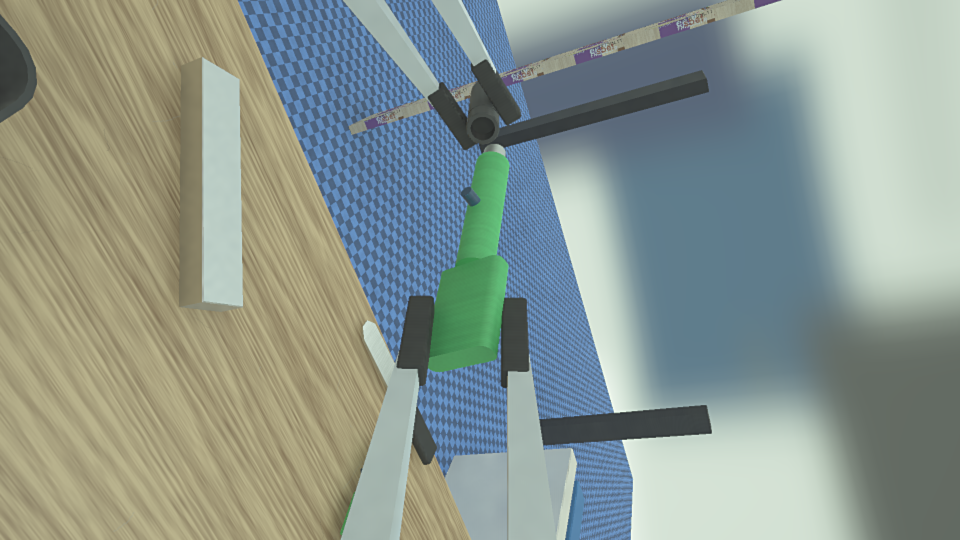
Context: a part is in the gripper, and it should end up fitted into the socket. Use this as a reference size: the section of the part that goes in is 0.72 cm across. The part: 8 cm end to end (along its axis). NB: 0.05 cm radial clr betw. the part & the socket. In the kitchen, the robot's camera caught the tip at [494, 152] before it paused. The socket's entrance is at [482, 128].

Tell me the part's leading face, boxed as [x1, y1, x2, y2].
[484, 143, 505, 160]
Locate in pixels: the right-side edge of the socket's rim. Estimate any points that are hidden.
[494, 129]
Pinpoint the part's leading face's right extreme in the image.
[505, 153]
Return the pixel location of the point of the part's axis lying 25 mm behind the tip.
[485, 204]
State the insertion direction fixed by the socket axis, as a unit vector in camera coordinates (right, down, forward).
[0.03, -0.54, 0.84]
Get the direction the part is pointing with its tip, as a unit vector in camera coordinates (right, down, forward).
[0.13, -0.76, 0.63]
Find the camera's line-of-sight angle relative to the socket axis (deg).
19
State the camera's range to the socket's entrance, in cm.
20.2 cm
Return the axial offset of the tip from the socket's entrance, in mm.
9.2
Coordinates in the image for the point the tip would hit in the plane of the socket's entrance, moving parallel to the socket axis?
[495, 142]
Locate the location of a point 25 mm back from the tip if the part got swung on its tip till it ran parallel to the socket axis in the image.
[494, 183]
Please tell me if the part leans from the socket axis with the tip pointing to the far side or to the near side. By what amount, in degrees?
17 deg to the near side
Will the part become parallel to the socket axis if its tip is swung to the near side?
No
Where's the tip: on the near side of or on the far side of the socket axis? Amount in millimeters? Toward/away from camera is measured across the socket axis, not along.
4.6 mm to the far side
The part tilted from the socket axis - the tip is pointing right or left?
Right
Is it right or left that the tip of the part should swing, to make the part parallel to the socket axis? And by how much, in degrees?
5 deg left
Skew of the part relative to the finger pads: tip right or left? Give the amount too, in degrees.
5 deg right
